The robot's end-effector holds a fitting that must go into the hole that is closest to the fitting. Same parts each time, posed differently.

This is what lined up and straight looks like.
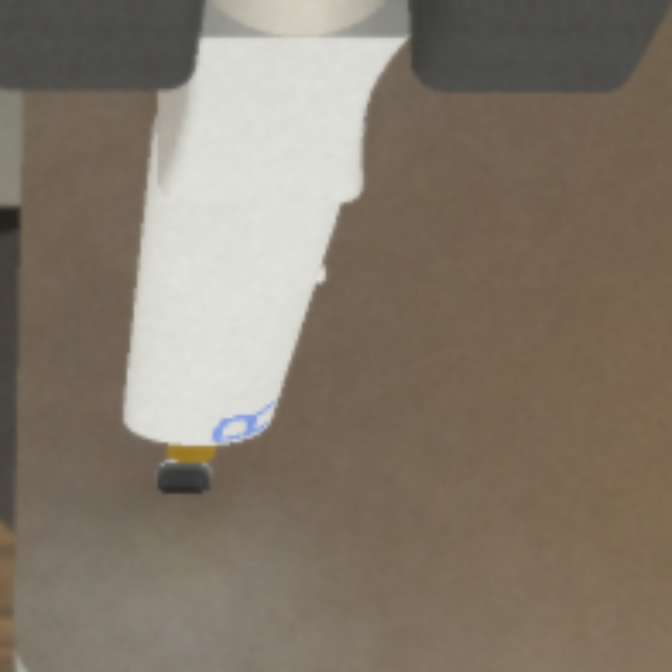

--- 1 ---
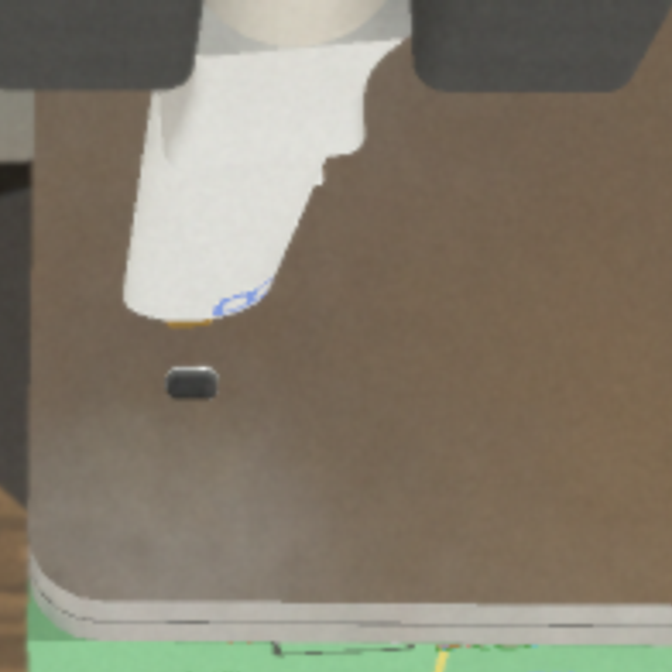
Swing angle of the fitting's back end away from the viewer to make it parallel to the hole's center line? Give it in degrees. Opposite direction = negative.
12.4
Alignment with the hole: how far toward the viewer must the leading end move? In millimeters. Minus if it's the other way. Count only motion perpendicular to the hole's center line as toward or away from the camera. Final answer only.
1.1
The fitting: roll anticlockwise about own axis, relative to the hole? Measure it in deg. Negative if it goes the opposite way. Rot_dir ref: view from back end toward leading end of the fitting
5.4
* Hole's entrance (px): (192, 383)
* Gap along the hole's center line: 8.2 mm

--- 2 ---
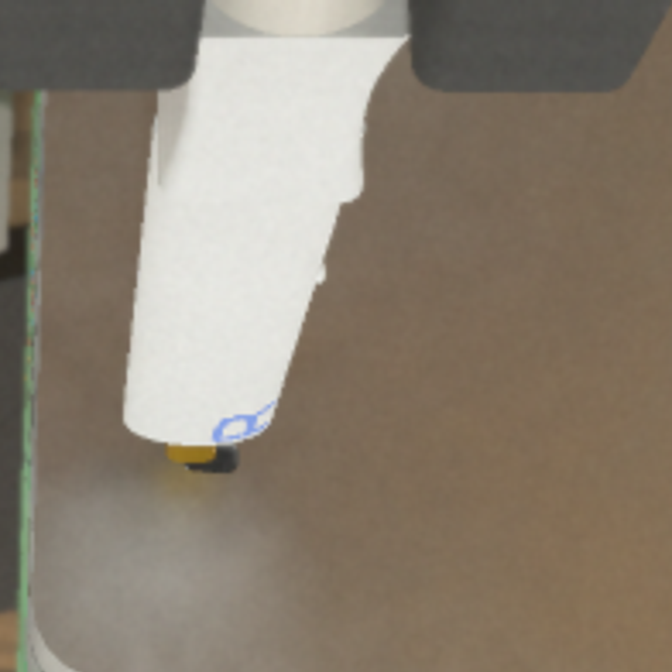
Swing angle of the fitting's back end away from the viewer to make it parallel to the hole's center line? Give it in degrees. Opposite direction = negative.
5.5
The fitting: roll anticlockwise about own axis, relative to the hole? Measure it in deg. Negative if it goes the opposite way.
0.7
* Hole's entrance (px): (210, 455)
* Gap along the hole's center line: 0.6 mm

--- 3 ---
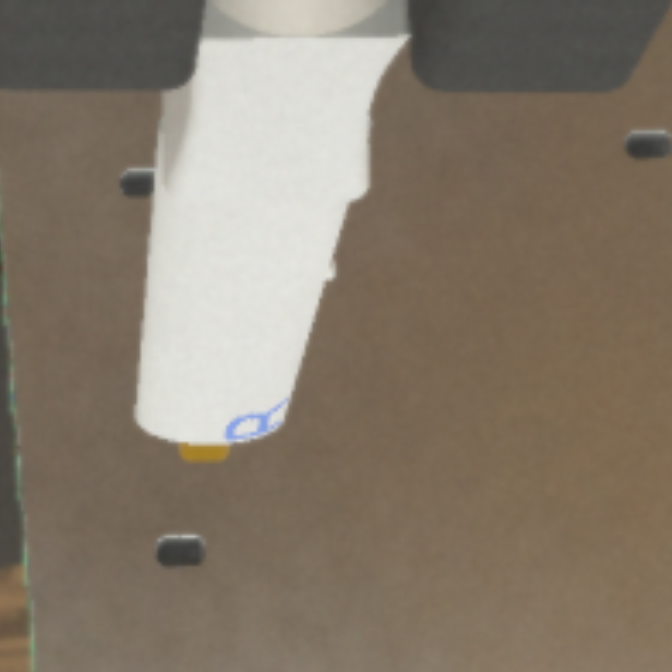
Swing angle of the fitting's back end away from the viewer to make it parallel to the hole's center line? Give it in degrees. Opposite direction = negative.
0.3
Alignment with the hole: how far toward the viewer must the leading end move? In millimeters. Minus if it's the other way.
1.4
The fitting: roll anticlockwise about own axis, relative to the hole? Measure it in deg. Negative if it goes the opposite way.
-5.1
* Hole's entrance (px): (180, 551)
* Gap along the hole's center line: 16.7 mm

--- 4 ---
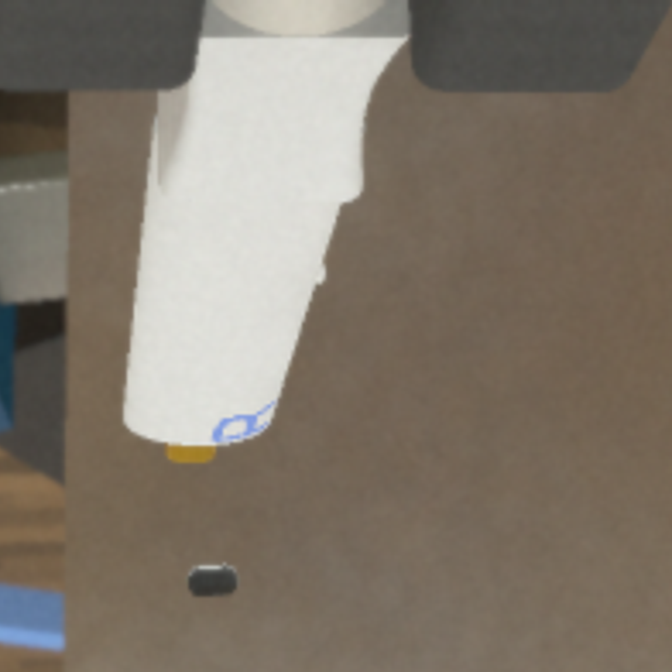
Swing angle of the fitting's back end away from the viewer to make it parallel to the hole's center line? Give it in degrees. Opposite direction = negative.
2.1
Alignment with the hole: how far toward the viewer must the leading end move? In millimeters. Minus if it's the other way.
3.1
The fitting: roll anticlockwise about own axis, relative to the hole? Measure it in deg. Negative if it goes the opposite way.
0.0
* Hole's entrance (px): (212, 580)
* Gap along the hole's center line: 19.0 mm

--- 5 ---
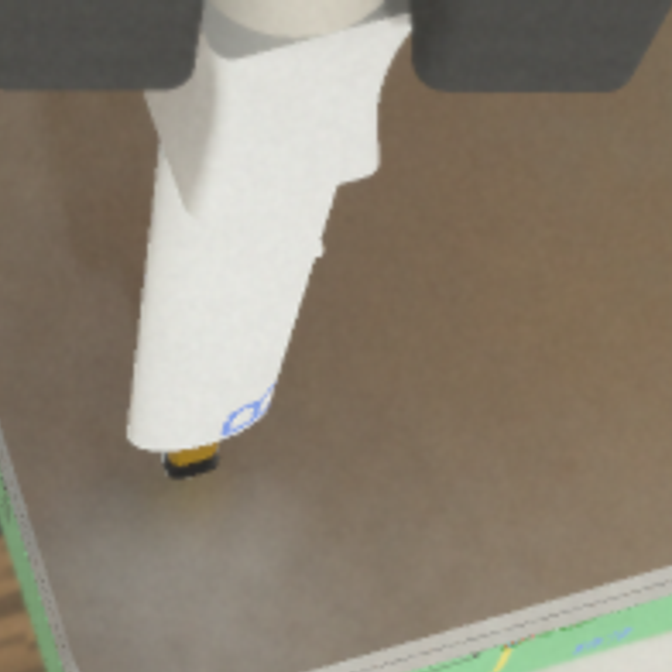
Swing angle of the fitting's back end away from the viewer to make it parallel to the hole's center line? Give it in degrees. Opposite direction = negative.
0.0
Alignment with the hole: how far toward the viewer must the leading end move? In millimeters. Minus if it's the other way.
-0.1
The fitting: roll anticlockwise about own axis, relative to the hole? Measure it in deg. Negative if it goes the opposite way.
0.0
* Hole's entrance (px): (190, 458)
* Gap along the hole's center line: 1.6 mm

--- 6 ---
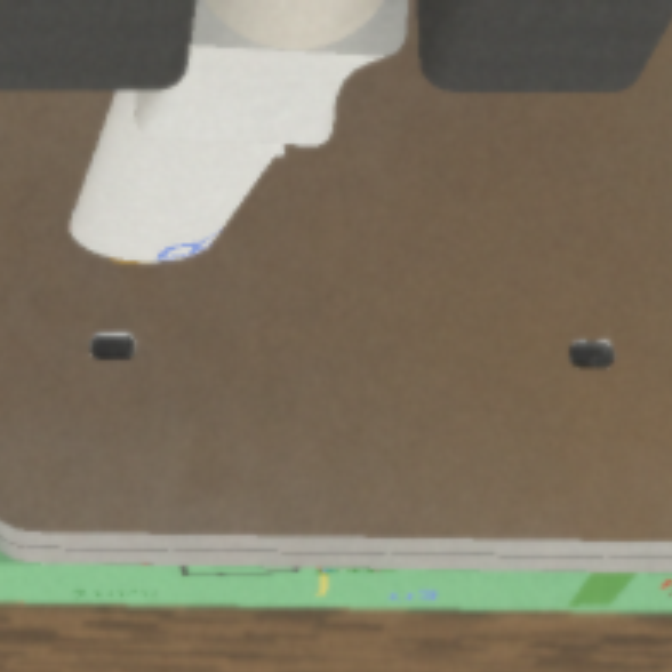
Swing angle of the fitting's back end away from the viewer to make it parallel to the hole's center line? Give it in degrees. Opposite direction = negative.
13.2
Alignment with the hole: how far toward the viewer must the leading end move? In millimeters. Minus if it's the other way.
-6.2
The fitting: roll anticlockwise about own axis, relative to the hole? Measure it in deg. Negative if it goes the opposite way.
0.0
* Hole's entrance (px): (112, 346)
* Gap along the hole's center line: 29.1 mm

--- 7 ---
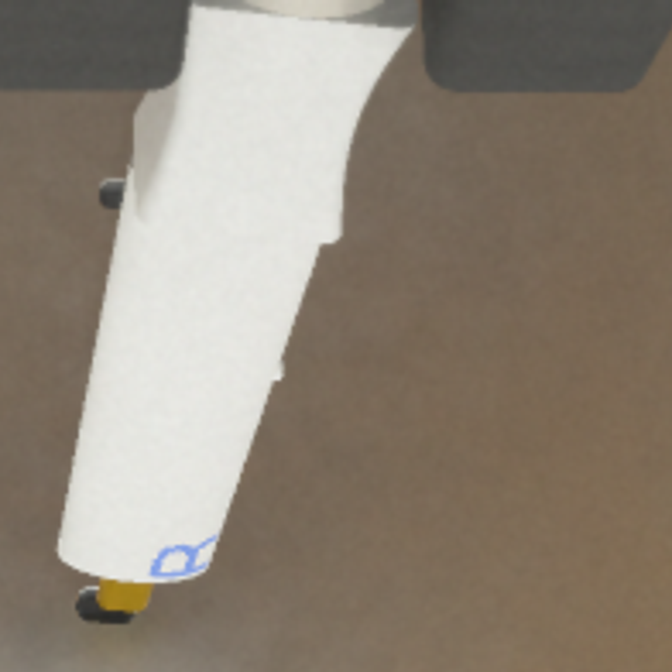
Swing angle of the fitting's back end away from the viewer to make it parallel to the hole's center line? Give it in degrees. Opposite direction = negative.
-10.8
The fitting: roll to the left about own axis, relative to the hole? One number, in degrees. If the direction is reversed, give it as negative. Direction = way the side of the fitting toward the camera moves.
-1.4
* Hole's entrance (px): (106, 605)
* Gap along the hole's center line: 1.3 mm
